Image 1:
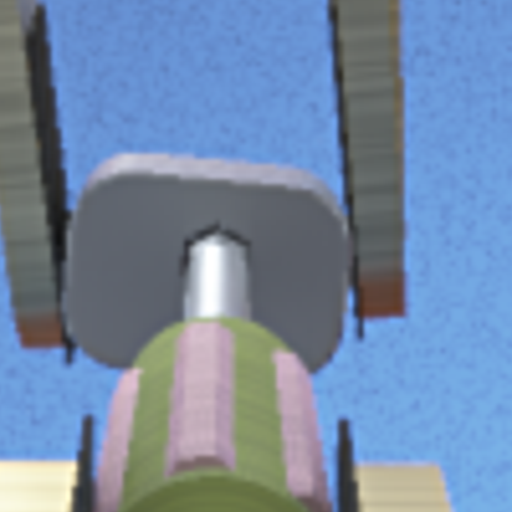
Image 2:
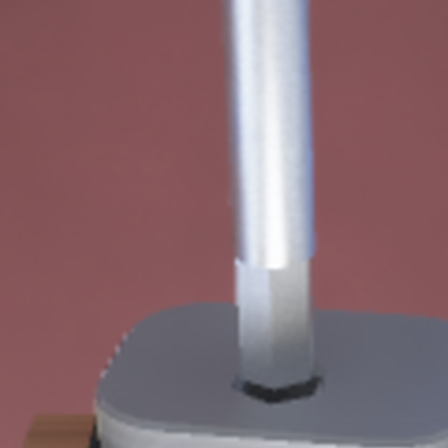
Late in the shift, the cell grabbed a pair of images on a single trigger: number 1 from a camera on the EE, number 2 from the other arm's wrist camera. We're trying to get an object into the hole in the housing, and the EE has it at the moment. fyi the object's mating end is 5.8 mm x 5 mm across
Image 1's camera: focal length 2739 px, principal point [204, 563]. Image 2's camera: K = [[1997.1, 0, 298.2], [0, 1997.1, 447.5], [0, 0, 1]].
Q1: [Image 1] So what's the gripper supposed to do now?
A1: Turn the object 5 degrees clockwise, as seen from its tail end. Then push it straight in.
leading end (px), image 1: [217, 260]
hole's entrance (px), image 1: [216, 260]
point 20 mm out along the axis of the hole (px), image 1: [215, 291]
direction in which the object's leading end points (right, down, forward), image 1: [0.01, -0.25, 0.97]
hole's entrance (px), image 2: [280, 379]
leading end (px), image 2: [278, 374]
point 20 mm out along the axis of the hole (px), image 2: [271, 122]
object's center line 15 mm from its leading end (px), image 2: [271, 184]
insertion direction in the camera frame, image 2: [0.03, 0.86, 0.51]
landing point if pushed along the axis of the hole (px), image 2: [278, 378]
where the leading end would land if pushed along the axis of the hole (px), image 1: [217, 260]
